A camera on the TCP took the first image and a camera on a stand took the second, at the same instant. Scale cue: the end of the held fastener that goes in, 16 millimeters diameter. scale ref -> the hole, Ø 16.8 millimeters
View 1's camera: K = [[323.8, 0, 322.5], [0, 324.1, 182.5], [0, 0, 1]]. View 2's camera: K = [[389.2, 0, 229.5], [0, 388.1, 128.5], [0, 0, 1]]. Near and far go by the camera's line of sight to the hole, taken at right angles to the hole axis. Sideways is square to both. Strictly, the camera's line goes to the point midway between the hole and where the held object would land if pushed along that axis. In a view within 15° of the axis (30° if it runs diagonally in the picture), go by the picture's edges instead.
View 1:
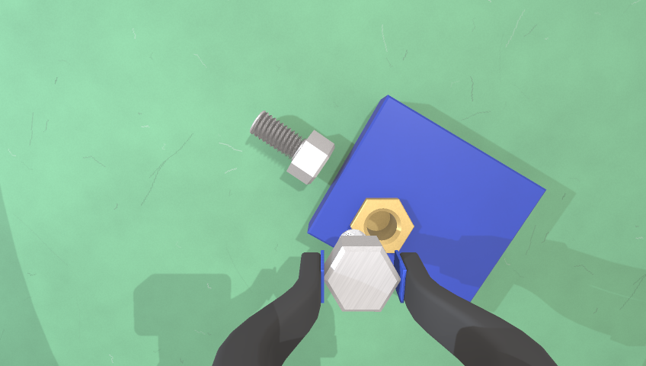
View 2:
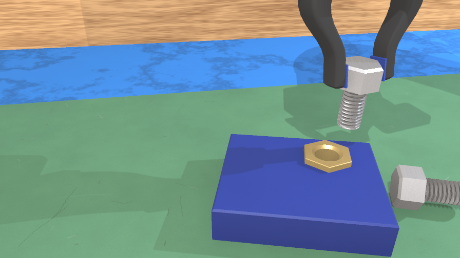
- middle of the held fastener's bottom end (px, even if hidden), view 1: (353, 243)
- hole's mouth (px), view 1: (382, 226)
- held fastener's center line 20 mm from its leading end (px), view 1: (356, 257)
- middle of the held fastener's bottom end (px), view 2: (348, 124)
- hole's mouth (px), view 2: (327, 152)
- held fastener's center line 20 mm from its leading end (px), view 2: (353, 98)
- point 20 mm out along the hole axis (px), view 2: (331, 127)
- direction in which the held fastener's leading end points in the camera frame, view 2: [-0.03, 0.86, 0.51]
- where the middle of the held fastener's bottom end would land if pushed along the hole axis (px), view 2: (344, 144)
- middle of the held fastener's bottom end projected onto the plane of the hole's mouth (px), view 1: (350, 234)
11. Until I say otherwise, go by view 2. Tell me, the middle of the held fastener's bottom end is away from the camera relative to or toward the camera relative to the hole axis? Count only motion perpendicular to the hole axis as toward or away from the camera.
away
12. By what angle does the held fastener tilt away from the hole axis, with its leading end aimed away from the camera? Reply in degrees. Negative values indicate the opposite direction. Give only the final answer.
1
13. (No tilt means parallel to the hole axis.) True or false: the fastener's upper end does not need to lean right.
true
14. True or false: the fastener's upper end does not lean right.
false
